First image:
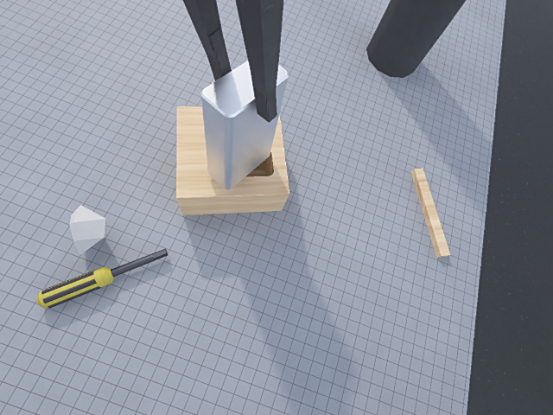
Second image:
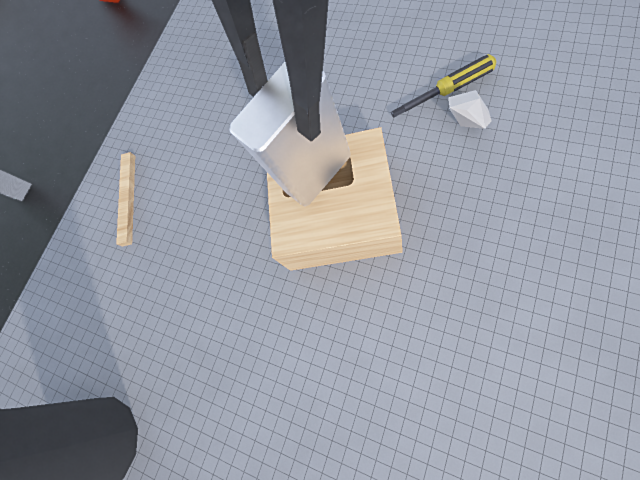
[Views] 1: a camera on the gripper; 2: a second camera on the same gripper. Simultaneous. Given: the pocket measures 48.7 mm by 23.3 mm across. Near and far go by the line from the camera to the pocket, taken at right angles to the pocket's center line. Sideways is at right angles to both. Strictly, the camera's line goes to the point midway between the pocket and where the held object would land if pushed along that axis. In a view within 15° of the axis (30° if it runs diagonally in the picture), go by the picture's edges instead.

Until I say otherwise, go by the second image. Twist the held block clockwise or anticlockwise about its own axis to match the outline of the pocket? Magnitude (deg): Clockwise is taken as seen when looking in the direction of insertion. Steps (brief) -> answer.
Across its tip, its midline runs from [294, 198] to [339, 145]
Matched to the pocket, that would run from [284, 178] to [351, 164]
So it's rolled about 42° anticlockwise
=> Clockwise, 42°

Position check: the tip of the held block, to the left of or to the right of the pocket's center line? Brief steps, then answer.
Tip at [317, 171], pocket at [316, 175]
Gap along the axis ≈ 2.8 mm
Pushed straight in, it lands at [318, 173]
Its miss has a component of 2.7 px to the right
Scale that way ≈ 1.5 px/mm
Offset = 2.7 / 1.5 = 1.8 mm
=> Right

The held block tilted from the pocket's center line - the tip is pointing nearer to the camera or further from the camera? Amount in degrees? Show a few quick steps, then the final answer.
If it were straight, the held block would be seen about 31° from end-on
It's seen about 27° from end-on
Its top leans 31 - 27 = 4° nearer to the camera, so its tip points further from the camera
=> Further, 4°
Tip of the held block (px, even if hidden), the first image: [239, 163]
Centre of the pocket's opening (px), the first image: [241, 163]
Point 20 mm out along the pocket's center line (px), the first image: [242, 149]
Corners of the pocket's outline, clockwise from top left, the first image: [208, 149], [271, 149], [274, 176], [209, 177]
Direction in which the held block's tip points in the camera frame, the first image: [-0.17, 0.41, 0.89]
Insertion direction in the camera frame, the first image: [-0.17, 0.34, 0.92]
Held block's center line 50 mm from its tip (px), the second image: [295, 134]
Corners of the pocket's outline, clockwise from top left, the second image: [280, 167], [350, 153], [354, 184], [283, 198]
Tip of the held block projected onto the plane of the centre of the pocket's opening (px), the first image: [239, 164]

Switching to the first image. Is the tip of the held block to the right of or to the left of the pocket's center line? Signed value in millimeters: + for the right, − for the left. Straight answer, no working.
-1.2

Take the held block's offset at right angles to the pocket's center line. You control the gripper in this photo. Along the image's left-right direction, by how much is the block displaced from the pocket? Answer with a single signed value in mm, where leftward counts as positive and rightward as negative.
+1.2 mm

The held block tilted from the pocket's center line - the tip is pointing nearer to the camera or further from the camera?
Nearer

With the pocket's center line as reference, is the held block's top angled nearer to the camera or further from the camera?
Further
